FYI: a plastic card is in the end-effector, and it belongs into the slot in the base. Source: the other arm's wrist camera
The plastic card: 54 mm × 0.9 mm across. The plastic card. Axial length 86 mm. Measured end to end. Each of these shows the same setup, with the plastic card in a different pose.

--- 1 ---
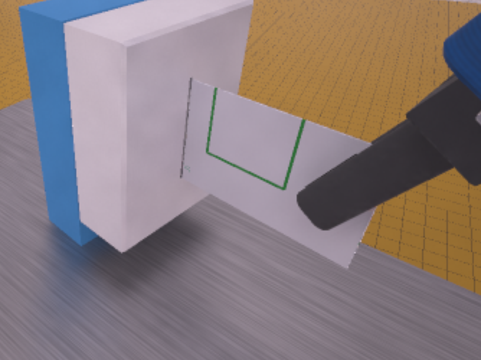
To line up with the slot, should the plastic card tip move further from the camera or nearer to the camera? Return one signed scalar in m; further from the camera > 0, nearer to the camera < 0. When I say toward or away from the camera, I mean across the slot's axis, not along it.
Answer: 0.0000
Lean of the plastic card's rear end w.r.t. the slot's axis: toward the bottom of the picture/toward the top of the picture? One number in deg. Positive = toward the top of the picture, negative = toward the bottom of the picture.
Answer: 0.0
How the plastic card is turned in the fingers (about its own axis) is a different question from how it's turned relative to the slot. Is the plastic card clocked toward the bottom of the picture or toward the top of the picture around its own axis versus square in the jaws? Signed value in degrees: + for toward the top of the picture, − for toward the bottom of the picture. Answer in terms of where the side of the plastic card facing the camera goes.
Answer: 0.0
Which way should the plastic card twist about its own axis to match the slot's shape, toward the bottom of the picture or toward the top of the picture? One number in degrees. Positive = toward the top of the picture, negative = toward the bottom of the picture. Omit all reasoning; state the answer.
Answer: 0.0
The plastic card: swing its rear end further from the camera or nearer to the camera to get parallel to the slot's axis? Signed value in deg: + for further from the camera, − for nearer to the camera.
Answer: 0.0
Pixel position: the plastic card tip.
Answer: [187, 132]

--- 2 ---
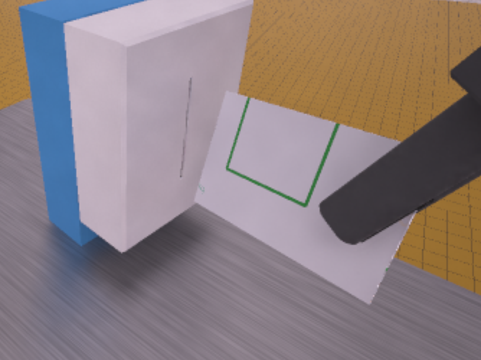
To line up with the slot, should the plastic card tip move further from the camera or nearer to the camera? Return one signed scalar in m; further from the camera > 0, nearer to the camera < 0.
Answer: -0.0017
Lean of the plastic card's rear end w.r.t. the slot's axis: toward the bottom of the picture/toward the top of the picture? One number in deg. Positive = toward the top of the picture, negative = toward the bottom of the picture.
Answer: 1.1
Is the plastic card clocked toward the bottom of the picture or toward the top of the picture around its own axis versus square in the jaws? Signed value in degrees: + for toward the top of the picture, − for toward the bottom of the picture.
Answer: 4.6
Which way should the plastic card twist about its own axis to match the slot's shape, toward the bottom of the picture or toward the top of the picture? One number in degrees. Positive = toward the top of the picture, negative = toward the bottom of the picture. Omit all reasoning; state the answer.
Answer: -20.4
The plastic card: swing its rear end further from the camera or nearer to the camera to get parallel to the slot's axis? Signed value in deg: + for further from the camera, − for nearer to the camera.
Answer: 10.7
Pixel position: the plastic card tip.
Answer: [209, 148]
